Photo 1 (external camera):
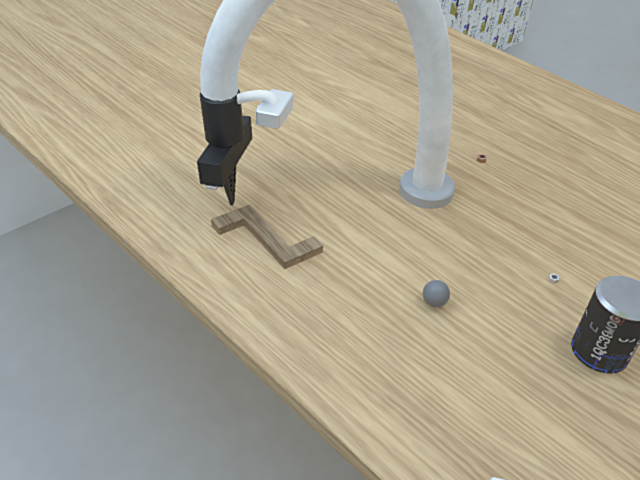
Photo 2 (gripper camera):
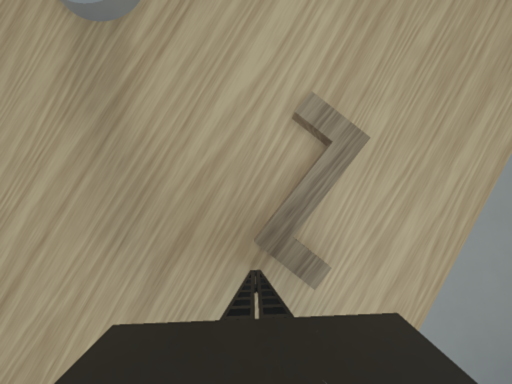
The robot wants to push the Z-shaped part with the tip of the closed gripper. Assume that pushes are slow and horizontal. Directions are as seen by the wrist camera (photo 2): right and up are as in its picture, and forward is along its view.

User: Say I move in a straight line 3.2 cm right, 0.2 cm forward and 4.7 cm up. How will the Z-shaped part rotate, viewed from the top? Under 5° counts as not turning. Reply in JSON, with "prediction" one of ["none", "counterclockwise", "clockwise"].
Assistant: {"prediction": "none"}

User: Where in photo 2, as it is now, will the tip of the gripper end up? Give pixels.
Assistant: [290, 219]

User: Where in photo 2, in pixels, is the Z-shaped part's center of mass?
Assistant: [310, 189]

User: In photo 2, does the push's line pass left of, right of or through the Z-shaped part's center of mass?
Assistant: Through it

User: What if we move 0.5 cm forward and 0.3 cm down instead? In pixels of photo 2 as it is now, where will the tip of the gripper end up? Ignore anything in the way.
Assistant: [255, 272]

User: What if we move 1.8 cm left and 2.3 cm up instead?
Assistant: [235, 246]

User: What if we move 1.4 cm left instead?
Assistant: [240, 272]
